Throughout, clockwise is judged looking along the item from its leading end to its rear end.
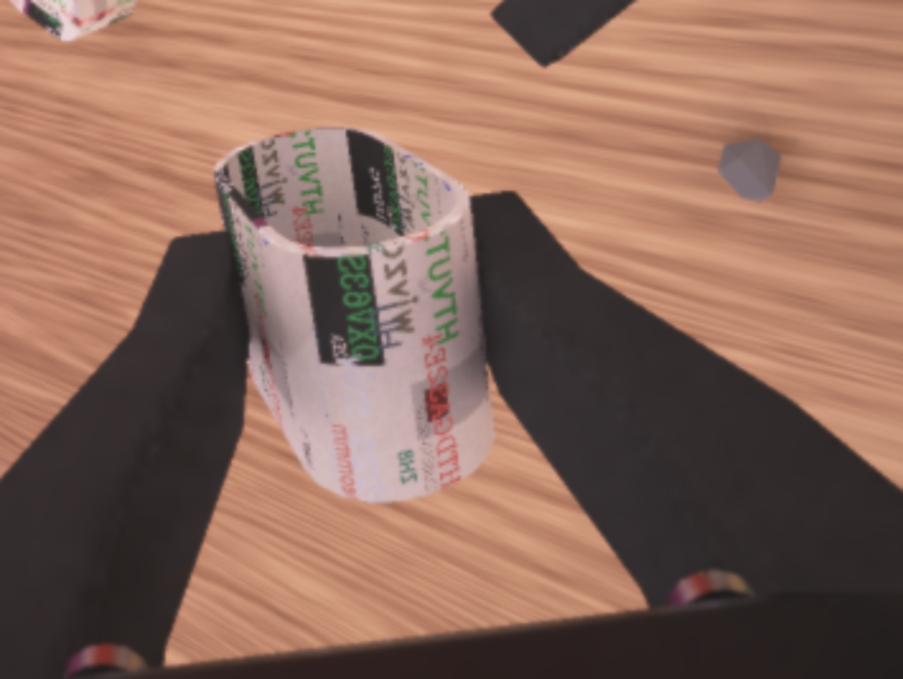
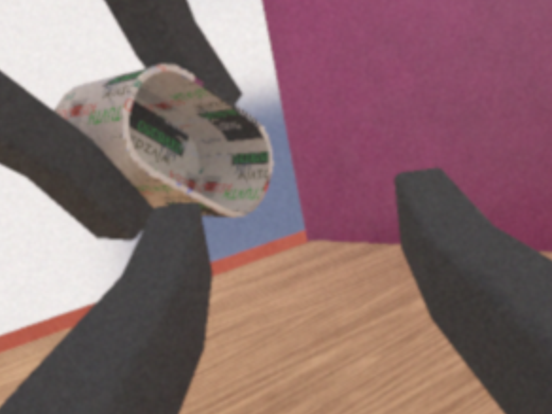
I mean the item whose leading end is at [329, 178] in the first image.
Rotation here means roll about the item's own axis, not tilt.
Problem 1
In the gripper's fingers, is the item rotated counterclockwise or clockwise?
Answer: counterclockwise
